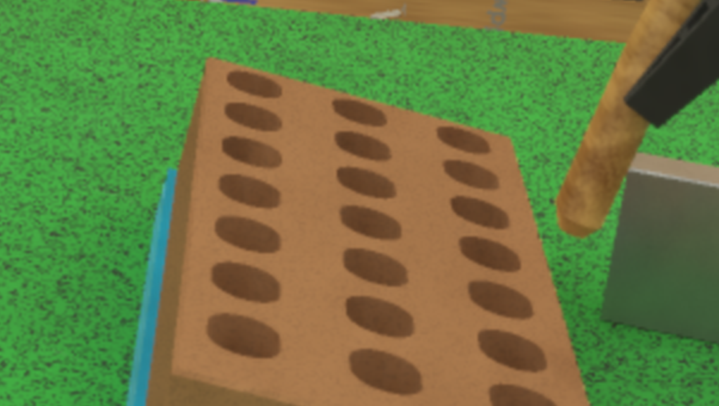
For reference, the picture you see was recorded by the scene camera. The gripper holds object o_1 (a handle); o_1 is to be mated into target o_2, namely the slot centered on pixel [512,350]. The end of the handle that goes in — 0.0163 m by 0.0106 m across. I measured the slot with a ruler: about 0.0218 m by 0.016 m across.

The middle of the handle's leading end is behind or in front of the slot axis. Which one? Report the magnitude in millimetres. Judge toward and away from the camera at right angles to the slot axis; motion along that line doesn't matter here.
13 mm behind
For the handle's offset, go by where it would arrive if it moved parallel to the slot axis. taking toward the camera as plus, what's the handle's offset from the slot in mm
-13 mm
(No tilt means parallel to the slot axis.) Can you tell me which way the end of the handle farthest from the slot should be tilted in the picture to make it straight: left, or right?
Left
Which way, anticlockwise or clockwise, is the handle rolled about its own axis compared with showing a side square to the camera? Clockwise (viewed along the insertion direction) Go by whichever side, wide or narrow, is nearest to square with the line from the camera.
anticlockwise
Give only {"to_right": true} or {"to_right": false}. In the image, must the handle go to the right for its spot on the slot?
{"to_right": false}
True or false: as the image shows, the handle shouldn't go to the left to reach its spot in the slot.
False
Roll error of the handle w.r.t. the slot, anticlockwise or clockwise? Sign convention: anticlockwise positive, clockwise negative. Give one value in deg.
0
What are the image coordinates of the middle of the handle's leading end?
(571, 228)
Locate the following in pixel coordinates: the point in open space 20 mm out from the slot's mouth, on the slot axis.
(540, 270)
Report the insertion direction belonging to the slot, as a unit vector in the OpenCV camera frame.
[-0.26, 0.85, 0.45]
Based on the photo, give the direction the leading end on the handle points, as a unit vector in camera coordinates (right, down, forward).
[-0.34, 0.83, 0.44]
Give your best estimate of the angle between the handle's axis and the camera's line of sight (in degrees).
74
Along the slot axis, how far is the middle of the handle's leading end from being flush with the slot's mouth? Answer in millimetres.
27 mm
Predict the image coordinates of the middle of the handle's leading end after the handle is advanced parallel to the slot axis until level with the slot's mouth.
(532, 337)
